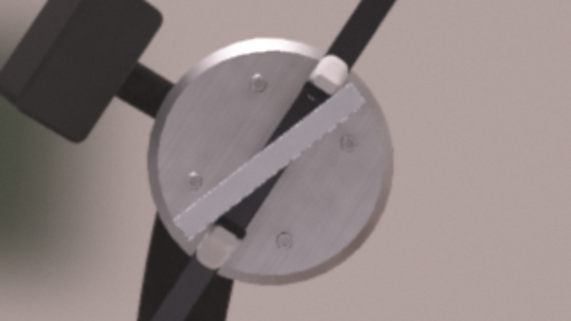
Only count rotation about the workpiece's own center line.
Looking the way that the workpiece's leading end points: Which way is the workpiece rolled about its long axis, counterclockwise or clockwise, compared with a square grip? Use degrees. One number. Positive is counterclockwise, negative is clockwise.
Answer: 19

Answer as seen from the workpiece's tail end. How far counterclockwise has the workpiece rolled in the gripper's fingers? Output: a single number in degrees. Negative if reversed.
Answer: 19

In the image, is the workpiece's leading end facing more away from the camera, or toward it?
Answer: Toward

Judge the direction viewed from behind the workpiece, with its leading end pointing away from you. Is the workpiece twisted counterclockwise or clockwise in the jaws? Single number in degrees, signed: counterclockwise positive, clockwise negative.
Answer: 19
